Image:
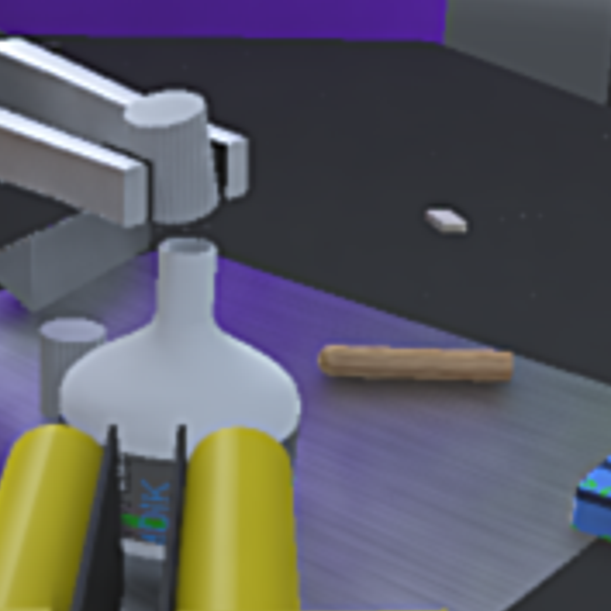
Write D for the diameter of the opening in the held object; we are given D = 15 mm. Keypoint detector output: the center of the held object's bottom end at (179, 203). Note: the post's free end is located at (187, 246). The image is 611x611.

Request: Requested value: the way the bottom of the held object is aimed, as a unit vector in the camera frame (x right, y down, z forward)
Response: [0.12, 0.88, 0.46]
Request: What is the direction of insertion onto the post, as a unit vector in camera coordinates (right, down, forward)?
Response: [-0.06, 0.97, 0.24]
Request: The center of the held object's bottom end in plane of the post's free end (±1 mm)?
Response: No
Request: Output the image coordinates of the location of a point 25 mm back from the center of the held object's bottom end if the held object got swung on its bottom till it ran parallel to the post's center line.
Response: (185, 105)
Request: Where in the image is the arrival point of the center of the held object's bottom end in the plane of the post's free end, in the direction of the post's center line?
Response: (177, 241)
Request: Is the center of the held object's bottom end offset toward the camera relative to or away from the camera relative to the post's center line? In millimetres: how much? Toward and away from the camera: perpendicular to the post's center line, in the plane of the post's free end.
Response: Unclear from this view: somewhere between 2.0 mm toward and 10.0 mm away. A closer look or another angle would help.
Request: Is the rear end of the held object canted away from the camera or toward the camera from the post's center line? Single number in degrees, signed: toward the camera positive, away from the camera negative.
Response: 14
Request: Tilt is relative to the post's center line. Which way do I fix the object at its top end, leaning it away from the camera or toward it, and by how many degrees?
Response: Away from the camera, 14°
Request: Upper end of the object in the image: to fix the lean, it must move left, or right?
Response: right
